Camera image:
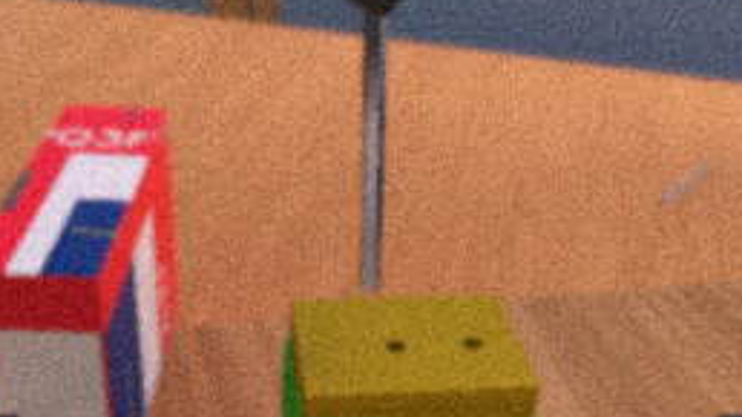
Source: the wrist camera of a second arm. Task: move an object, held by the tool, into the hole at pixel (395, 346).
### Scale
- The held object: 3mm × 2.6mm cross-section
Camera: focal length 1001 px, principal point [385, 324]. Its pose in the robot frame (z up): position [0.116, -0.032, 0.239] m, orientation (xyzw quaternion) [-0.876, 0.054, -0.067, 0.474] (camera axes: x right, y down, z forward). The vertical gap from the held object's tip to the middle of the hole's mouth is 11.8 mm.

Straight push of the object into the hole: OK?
No. Swing the object's back end 3° right and 7° to the near side, pivoting on its lower end. Turn it 13° counterclockwise, as seen from its back end. Shift the object 4.5 mm right and 3.3 mm to the far side. Then guide it straight in.

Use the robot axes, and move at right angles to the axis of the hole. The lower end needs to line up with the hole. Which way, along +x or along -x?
+x

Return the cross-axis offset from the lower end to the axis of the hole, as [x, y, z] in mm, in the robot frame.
[5.0, 2.3, 0.0]

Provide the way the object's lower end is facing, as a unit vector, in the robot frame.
[0.02, -0.13, -0.99]

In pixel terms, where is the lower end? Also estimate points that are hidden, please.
[369, 288]

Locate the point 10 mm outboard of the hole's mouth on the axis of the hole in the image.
[400, 290]

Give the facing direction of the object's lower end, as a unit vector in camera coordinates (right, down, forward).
[-0.03, 0.90, 0.43]

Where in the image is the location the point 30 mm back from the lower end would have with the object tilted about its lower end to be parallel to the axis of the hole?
[383, 86]

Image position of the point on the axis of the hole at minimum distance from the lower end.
[401, 279]

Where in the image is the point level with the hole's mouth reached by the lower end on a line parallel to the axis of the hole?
[365, 356]

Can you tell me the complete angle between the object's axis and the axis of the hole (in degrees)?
8°
